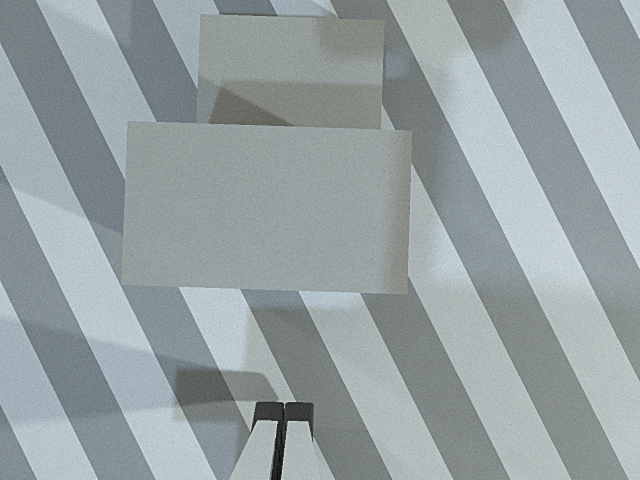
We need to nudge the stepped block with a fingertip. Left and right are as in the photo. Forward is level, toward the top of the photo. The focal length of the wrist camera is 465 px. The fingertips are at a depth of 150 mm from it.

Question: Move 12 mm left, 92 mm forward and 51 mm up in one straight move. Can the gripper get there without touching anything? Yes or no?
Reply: No

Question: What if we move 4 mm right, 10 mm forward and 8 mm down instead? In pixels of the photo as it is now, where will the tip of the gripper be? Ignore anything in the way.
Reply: (297, 371)

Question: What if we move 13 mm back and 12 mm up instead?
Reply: (281, 468)
